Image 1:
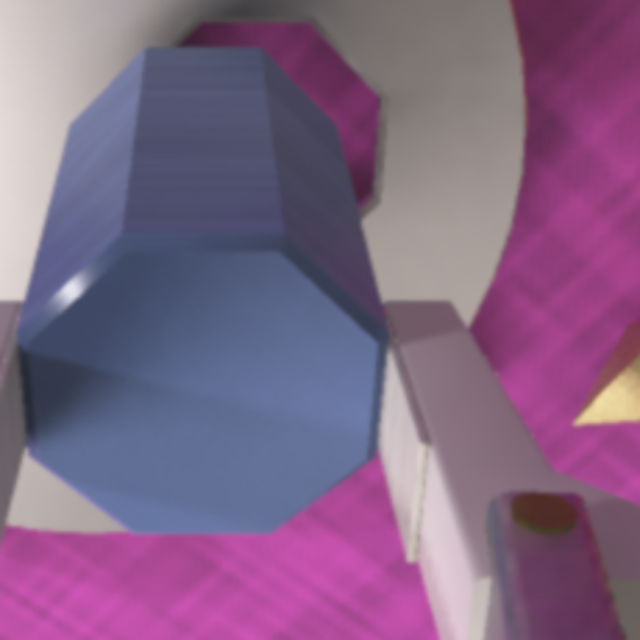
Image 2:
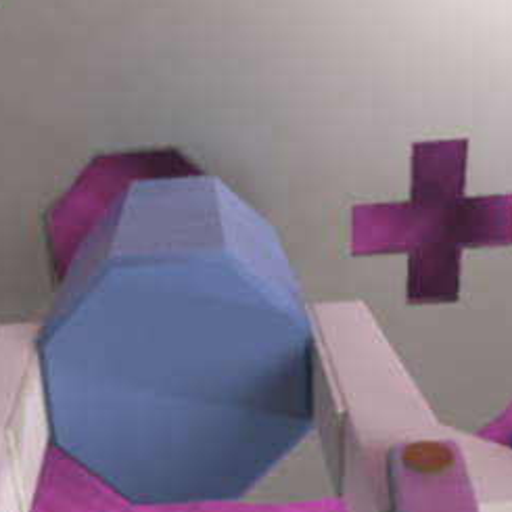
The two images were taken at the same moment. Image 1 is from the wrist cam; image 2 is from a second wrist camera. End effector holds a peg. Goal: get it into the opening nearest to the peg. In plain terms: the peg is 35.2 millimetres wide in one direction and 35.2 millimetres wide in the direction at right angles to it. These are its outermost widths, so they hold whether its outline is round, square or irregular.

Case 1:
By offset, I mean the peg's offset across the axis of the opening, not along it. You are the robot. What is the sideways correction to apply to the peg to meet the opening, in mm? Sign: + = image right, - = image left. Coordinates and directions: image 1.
+7.1 mm

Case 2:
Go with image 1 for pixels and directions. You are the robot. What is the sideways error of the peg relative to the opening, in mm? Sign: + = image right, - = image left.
-7.1 mm

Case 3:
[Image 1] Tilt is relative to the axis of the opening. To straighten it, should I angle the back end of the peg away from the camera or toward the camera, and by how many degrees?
Toward the camera, 3.1 degrees

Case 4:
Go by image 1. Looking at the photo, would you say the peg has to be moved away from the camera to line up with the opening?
Yes

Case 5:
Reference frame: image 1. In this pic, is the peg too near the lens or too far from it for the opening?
Too near

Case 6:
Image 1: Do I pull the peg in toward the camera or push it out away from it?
Push it out away from the camera, 2.0 mm.
